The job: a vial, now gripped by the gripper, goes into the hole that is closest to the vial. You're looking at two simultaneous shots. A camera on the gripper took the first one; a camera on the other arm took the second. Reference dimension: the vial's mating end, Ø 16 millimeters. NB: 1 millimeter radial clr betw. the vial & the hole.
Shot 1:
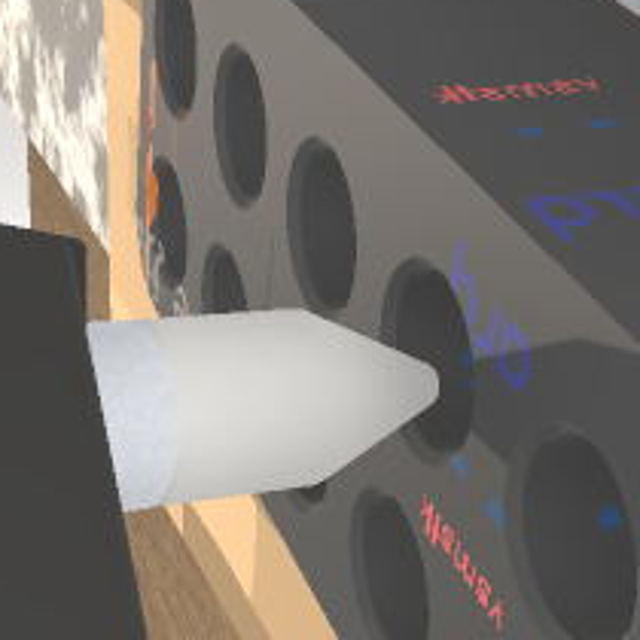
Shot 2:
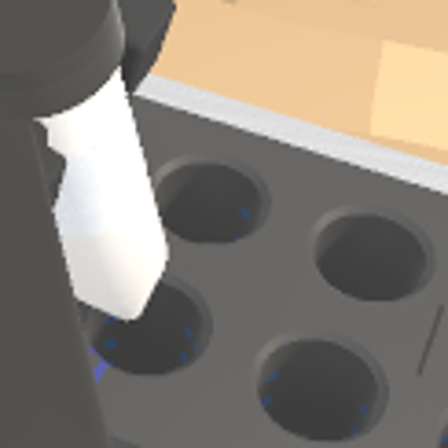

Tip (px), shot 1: (425, 384)
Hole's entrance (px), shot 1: (423, 363)
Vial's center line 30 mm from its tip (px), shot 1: (146, 413)
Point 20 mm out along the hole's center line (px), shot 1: (226, 390)
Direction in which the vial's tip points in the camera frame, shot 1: [0.88, -0.11, 0.46]
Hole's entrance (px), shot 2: (145, 321)
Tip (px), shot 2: (129, 309)
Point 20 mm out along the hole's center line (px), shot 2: (154, 237)
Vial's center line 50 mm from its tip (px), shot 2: (54, 90)
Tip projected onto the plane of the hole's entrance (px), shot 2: (128, 313)
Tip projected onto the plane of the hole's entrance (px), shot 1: (436, 383)

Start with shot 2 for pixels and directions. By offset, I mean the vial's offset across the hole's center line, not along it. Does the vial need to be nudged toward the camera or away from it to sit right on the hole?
Toward it

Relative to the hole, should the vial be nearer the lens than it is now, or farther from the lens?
Nearer

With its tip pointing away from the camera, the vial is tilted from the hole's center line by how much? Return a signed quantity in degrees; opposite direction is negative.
6

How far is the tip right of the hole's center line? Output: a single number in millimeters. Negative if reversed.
-2.7

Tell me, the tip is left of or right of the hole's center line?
Left

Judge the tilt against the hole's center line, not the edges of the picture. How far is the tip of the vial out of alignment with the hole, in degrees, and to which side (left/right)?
13 degrees, right

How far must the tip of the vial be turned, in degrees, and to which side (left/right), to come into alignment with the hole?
13 degrees, left

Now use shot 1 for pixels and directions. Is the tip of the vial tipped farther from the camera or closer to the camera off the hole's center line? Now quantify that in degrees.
Farther, 14 deg

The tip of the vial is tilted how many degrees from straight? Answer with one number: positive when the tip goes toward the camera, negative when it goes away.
-14°

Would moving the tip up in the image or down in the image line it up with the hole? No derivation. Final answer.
Up

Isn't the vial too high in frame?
No
